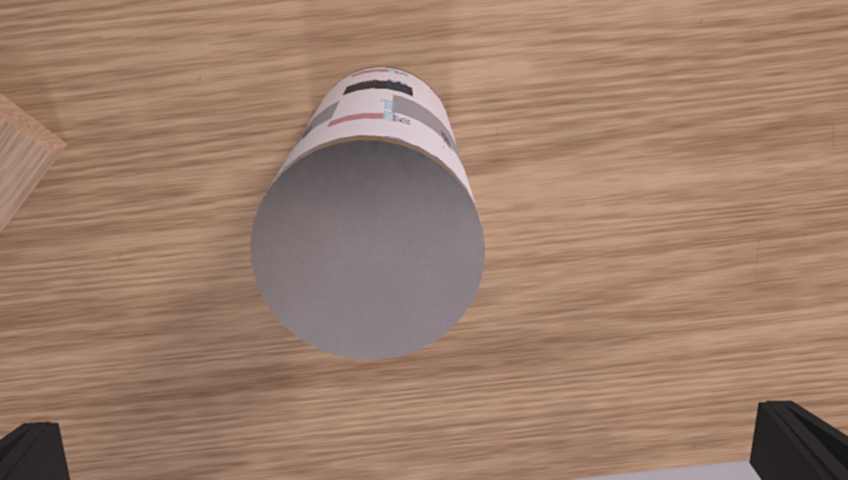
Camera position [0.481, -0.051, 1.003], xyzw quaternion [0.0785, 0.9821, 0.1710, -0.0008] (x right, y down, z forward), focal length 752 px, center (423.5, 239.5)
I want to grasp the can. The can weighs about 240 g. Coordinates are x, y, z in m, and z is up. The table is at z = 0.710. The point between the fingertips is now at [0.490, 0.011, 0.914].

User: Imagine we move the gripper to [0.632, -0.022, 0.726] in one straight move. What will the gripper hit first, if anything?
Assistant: The can
